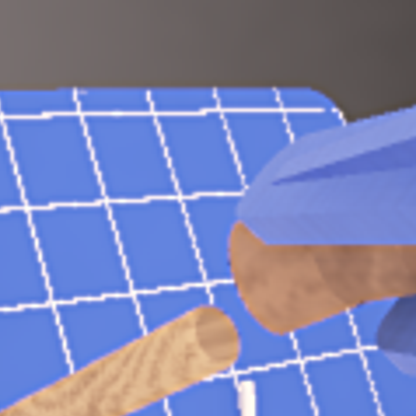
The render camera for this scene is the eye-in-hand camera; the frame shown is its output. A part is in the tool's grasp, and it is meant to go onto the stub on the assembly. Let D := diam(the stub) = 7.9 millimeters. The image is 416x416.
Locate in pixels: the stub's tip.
(217, 335)
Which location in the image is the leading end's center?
(262, 277)
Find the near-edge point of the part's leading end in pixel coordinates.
(236, 291)
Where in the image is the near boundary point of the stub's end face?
(199, 345)
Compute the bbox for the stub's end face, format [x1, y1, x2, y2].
[195, 309, 239, 361]
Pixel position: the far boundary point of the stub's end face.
(235, 326)
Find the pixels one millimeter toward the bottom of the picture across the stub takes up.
8.7
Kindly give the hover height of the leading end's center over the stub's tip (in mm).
4.5
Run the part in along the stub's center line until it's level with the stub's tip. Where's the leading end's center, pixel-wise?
(238, 290)
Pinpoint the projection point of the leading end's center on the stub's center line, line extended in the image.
(241, 323)
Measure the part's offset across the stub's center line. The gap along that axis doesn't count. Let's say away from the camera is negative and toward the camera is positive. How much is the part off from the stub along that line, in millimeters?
-6.3 mm
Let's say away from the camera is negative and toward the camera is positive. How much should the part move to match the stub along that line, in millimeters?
+6.3 mm
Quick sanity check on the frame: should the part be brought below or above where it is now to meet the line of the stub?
Below
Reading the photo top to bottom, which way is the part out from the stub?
Toward the top
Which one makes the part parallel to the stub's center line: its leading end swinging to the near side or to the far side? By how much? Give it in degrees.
17° to the far side
